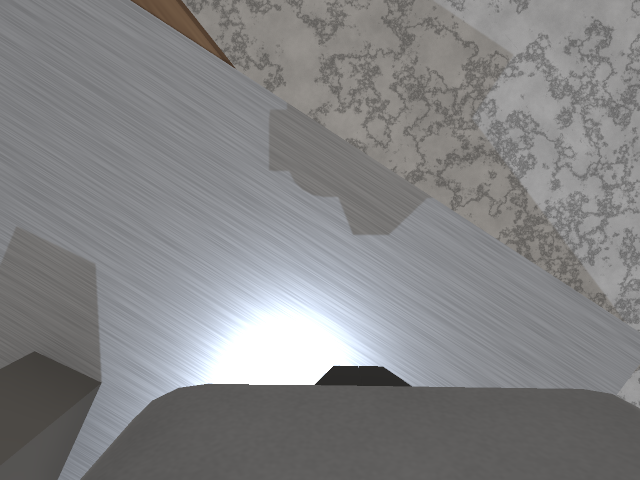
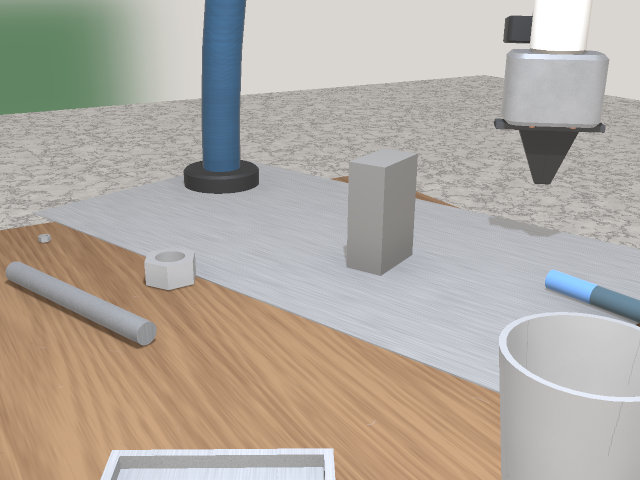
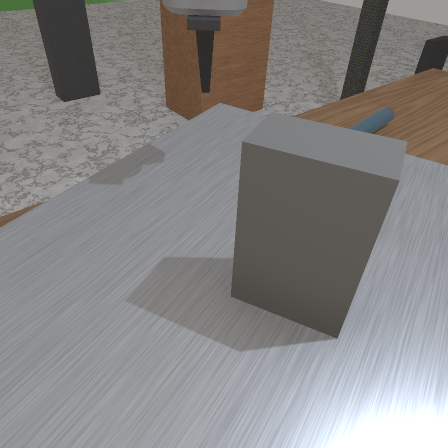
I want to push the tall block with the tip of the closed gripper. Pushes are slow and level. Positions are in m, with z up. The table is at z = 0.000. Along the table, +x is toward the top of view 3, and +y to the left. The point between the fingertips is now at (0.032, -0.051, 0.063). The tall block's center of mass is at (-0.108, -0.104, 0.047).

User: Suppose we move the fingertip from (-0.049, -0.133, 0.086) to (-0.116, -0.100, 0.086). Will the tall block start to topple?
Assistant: Yes
